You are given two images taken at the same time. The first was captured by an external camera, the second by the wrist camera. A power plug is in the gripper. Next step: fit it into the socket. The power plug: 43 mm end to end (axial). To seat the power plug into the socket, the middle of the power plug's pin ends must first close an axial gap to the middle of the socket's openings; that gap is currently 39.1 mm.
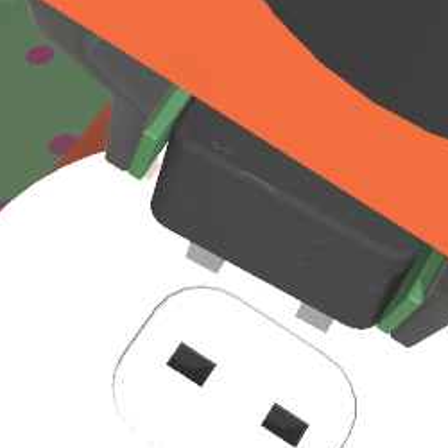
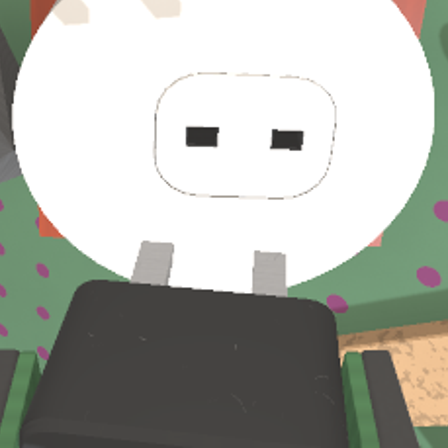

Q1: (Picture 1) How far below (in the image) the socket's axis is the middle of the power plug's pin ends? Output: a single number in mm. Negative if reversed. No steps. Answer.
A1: -3.2
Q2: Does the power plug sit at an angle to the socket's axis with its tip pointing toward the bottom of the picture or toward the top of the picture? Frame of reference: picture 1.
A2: down
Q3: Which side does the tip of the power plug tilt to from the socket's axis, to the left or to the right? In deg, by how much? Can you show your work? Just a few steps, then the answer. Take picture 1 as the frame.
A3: Tip at (260, 288)
30 mm back along its center line: (298, 198)
If it were straight, that would be at (314, 211)
The difference has a component of 17.2 px to the left
At about 5.97 px/mm, that's 17.2 / 5.97 = 2.9 mm
Its back end leans asin(2.9 / 30) = 6° that way, so its tip points to the right
Answer: 6° right
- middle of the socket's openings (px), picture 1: (238, 394)
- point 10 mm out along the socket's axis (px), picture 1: (253, 375)
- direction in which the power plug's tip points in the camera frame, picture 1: [-0.33, 0.55, 0.77]
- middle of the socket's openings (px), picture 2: (244, 138)
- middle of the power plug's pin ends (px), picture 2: (213, 253)
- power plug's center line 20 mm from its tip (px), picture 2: (201, 341)
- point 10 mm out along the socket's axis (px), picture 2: (247, 162)
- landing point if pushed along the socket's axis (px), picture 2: (211, 138)
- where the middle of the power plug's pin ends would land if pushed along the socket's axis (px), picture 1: (201, 372)
